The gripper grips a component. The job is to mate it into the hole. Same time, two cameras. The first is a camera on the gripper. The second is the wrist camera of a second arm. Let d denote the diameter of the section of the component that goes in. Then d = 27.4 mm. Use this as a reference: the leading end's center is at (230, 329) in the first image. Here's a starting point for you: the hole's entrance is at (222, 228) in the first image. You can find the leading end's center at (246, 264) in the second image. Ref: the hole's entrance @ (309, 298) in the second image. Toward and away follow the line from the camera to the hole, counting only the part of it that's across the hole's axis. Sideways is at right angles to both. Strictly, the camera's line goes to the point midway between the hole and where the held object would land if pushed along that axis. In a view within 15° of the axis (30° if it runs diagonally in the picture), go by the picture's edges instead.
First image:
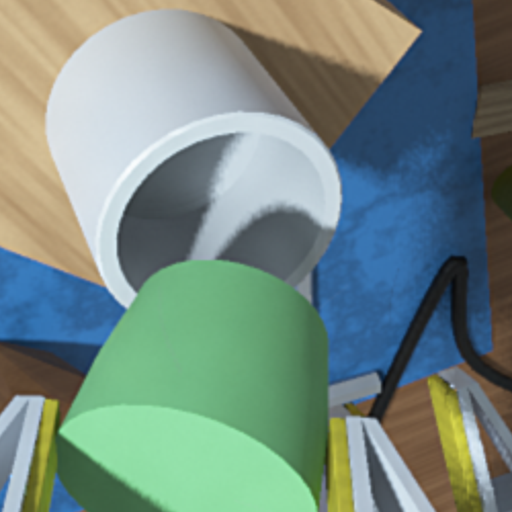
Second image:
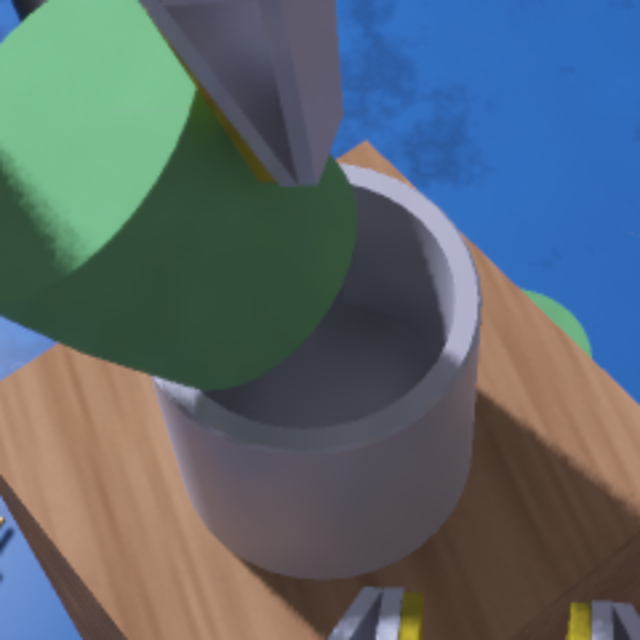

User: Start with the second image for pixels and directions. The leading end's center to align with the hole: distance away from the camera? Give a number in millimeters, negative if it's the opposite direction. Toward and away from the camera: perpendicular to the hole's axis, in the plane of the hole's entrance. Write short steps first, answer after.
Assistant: The second image: leading end at (246, 264), hole at (309, 298)
The first image: leading end at (230, 329), hole at (222, 228)
Let g be the gap along the axis, d the offset away from the second image's camera, and s the offset to the right in the second image
s ≈ -5.2 mm
In the second image it looks 3.6 mm out along the axis: 0.53 g + 0.85 d + 0.03 s = 3.6
In the first image it looks 11.0 mm out along the axis: 0.65 g - 0.76 d + 0.02 s = 11.0
Solving: g = 12.9 mm, d = -3.6 mm
So: +3.6
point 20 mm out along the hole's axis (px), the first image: (280, 327)
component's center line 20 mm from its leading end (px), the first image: (188, 467)
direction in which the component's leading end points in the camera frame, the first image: [0.29, -0.68, 0.67]
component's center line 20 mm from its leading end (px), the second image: (82, 150)
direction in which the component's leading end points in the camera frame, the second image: [0.56, 0.40, 0.73]
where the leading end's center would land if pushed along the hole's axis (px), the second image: (259, 338)
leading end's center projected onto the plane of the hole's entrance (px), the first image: (197, 267)
